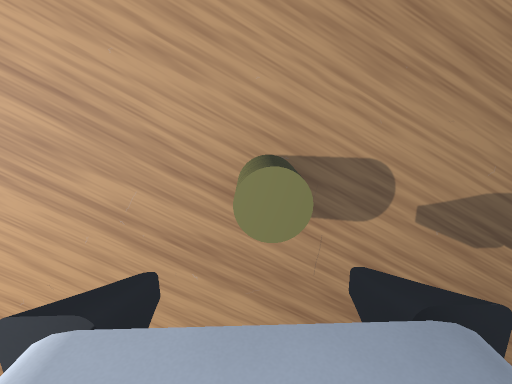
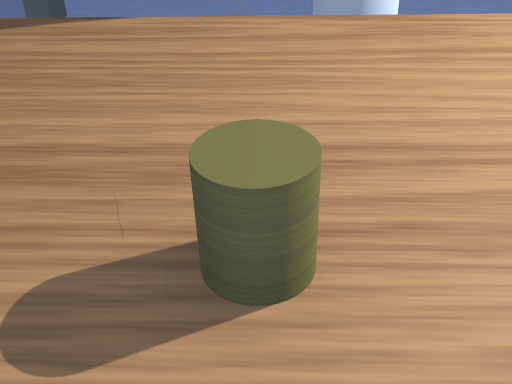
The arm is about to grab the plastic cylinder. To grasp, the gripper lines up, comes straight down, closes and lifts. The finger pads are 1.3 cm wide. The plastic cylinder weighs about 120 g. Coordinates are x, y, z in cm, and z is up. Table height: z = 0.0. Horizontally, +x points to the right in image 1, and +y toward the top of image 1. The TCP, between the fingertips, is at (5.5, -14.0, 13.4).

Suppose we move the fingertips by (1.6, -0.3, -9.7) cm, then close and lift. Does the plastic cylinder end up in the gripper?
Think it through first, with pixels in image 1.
Open fingertips: (221, 215) and (325, 212)
Their height above the table: 3.7 cm
Way in: clear.
The fingers overlap it by 2.4 cm from their tips.
Width at the pads: 5.2 cm
Once gripped, the pads press on it about 10° from head-on.
Weight: about 120 g
Center of mass: (270, 194), 1.4 cm horizontally from the middle of where it's gripped
The pads can hold that.
Answer: Yes.

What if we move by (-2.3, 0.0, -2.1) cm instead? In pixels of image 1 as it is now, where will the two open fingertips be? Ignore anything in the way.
(126, 261) and (289, 257)

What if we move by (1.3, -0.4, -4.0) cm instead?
(206, 250) and (347, 246)

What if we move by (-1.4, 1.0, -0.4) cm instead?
(127, 258) and (315, 253)

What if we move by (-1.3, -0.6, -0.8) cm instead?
(138, 285) and (314, 281)
